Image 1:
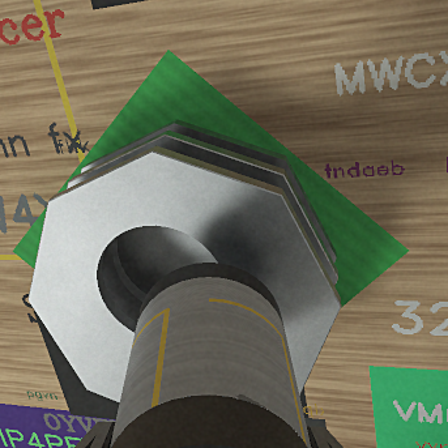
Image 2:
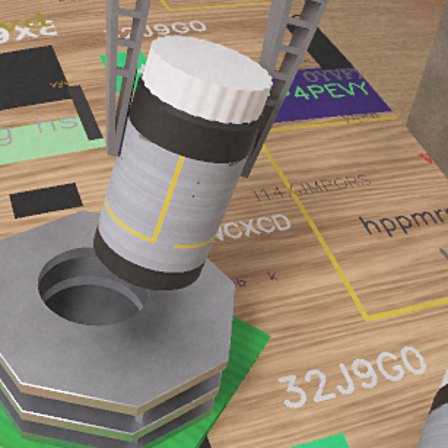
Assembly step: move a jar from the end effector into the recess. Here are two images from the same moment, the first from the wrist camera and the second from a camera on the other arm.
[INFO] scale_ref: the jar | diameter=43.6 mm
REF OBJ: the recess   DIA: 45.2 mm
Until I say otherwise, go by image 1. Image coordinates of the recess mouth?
(160, 285)
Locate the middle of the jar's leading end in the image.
(209, 324)
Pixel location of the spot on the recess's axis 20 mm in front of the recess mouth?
(143, 322)
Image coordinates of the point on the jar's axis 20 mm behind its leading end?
(209, 366)
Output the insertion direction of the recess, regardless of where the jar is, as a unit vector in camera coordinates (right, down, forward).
[0.21, -0.31, 0.93]
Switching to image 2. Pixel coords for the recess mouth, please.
(93, 284)
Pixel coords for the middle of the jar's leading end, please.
(146, 256)
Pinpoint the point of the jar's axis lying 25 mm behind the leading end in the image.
(164, 204)
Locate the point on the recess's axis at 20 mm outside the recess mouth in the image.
(97, 246)
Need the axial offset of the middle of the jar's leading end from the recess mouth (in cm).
1.57 cm
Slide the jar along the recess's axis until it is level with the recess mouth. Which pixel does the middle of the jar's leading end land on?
(142, 285)
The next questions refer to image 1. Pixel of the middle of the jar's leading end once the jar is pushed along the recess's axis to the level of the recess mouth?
(217, 294)
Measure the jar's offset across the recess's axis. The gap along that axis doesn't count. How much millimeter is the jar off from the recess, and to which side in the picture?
19.0 mm to the right
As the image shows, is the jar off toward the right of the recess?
Yes
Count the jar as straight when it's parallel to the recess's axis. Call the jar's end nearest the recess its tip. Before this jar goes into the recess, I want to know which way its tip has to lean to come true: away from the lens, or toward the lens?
Toward the lens
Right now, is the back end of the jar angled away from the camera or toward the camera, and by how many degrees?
Toward the camera, 6.1 degrees
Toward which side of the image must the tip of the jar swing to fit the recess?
Right
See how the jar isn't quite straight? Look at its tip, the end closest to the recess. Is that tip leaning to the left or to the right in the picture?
Left
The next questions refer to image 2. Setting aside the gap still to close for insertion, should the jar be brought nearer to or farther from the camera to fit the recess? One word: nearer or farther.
nearer
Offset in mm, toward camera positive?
-2.7 mm
